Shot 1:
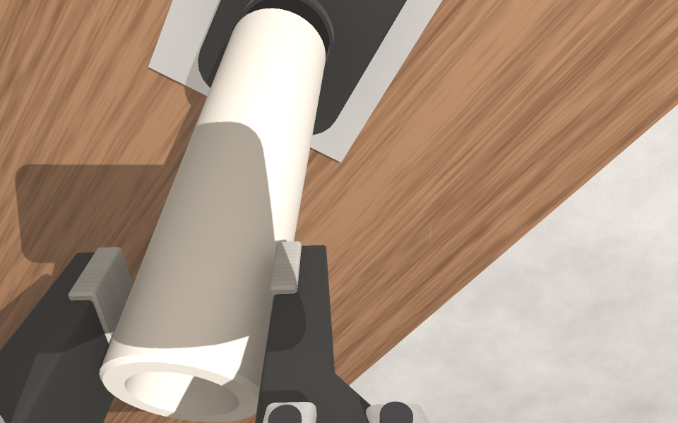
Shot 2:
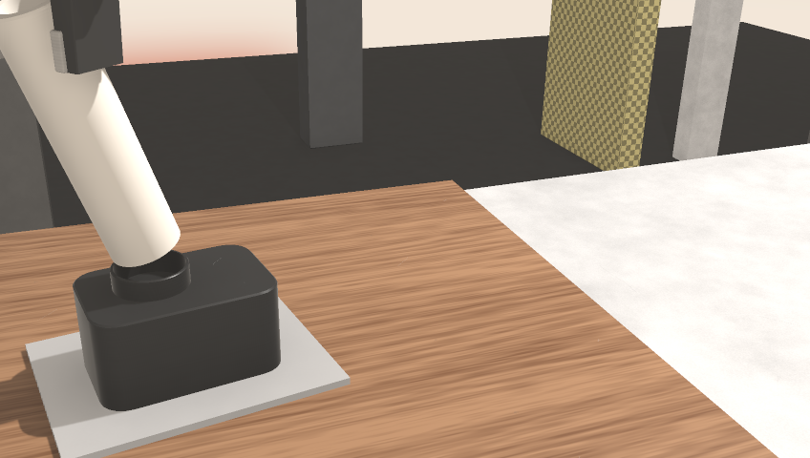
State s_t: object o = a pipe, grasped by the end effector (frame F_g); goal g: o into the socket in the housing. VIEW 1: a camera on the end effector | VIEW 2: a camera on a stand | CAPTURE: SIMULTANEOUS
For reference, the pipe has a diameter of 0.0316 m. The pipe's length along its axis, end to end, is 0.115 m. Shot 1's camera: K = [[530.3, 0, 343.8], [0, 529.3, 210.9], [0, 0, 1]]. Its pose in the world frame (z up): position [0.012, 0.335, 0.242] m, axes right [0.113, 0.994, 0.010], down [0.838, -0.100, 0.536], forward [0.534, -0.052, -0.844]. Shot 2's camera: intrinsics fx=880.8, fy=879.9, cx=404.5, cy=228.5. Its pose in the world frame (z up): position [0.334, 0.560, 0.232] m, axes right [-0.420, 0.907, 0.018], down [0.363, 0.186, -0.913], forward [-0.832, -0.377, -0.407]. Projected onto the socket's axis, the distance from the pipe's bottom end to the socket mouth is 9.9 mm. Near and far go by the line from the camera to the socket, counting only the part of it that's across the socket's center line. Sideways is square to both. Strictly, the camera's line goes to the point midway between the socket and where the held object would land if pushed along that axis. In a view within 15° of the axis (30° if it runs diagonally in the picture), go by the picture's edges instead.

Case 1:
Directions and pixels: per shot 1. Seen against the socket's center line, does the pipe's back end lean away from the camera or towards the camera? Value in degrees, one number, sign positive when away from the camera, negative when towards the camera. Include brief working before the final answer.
If it were straight, the pipe would be seen about 17° from end-on
It's seen about 35° from end-on
Its back end leans 35 - 17 = 18° away from the camera, so its tip points towards the camera
Final answer: 18

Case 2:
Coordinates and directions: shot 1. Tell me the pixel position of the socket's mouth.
(283, 45)

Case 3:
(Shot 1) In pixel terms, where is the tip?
(278, 52)

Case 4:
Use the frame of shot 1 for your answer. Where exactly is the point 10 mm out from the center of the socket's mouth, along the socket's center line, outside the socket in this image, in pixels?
(281, 53)

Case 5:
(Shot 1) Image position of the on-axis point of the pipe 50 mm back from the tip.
(248, 158)

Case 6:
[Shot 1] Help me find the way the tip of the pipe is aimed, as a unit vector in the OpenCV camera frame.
[0.08, -0.76, 0.64]

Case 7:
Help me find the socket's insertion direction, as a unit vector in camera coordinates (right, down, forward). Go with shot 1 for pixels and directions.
[-0.01, -0.54, 0.84]

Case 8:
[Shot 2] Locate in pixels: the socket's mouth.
(149, 264)

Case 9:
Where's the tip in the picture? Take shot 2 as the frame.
(145, 243)

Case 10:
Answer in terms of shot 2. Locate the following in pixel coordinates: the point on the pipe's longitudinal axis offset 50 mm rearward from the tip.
(98, 149)

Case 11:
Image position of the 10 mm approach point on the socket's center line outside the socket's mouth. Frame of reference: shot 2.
(147, 244)

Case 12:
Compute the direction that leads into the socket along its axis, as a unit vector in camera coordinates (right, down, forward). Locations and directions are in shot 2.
[-0.02, 0.91, 0.41]

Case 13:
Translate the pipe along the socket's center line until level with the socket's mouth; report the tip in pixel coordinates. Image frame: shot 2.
(148, 263)

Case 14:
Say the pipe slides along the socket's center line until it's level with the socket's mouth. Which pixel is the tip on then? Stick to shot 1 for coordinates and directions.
(280, 44)

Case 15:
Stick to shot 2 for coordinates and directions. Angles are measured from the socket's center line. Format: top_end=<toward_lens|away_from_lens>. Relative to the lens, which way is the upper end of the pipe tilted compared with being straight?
top_end=toward_lens

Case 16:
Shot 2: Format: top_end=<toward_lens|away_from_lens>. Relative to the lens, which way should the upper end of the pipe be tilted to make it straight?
top_end=away_from_lens
